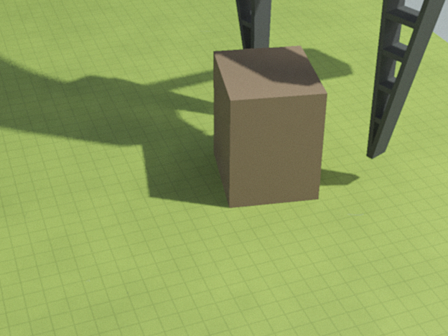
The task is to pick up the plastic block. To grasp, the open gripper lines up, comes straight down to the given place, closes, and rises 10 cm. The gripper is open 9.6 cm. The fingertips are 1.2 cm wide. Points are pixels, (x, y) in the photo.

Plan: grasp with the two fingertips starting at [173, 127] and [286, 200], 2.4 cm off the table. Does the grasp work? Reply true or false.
false
